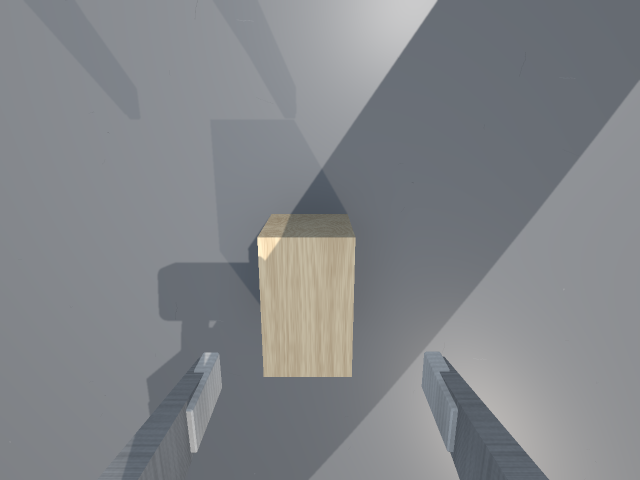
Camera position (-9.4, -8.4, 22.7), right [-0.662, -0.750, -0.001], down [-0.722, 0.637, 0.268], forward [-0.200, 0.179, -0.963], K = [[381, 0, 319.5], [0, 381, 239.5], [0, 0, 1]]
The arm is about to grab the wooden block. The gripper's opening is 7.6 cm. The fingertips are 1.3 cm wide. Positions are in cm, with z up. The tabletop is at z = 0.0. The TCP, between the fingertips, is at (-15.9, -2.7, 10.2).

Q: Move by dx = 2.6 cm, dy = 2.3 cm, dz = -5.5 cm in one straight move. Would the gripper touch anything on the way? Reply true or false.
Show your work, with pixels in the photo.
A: Path of the gripper's tip: (321, 369) to (254, 298)
Height above the table: 10.2 cm to 4.7 cm
After 5.6 cm, a finger hits the wooden block at (338, 319).
Answer: true
